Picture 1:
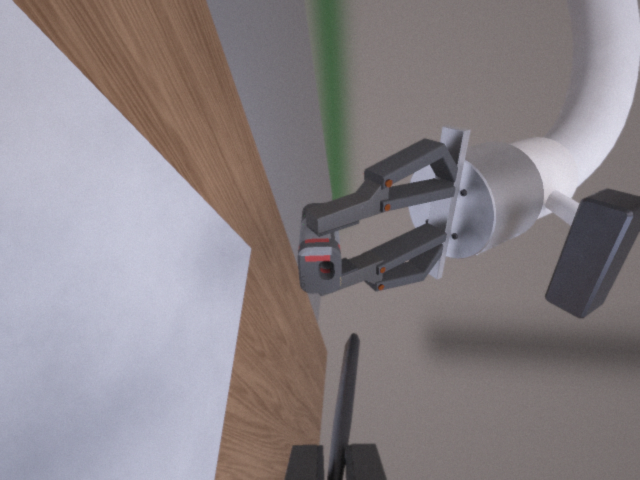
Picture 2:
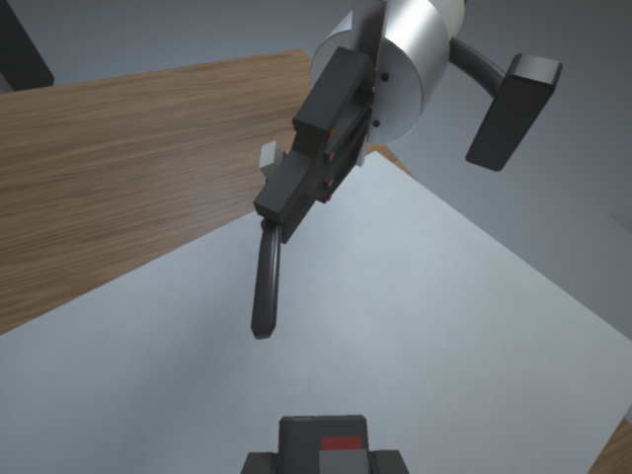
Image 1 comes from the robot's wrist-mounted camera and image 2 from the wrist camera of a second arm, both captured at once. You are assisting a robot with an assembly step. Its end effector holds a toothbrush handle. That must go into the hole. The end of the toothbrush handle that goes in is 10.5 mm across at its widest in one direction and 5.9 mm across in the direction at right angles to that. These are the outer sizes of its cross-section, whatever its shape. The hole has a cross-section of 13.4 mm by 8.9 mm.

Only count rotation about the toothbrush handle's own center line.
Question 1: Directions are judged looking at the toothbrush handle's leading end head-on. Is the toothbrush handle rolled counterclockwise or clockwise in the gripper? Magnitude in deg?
22° counterclockwise
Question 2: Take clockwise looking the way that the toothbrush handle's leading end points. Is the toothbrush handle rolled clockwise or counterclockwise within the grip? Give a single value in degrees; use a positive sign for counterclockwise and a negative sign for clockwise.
-22
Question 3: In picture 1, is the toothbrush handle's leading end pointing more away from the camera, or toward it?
away
